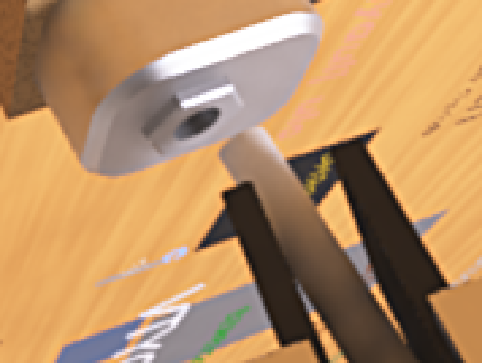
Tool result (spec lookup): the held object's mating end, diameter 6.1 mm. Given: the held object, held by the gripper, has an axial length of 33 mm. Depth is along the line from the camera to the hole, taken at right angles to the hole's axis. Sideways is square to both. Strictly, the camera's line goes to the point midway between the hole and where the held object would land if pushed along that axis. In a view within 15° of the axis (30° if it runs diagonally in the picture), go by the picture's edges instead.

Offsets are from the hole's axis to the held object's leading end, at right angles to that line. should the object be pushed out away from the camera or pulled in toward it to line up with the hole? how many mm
pushed out away from the camera, 1.9 mm
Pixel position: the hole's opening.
(197, 124)
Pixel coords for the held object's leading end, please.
(241, 143)
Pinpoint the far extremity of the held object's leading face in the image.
(246, 151)
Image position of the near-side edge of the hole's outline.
(191, 115)
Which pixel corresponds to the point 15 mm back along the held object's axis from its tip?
(312, 252)
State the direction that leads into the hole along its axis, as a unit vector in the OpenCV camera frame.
[-0.40, -0.76, 0.50]
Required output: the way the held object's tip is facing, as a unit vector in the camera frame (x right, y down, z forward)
[-0.39, -0.76, 0.52]
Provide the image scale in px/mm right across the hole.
8.4
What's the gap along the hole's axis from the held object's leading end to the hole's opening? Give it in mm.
5.6 mm
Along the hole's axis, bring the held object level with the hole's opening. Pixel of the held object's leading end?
(216, 105)
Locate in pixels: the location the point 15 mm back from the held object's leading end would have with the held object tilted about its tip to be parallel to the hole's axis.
(312, 253)
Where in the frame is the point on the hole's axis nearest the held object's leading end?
(221, 162)
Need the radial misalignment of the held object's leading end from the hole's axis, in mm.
3.7
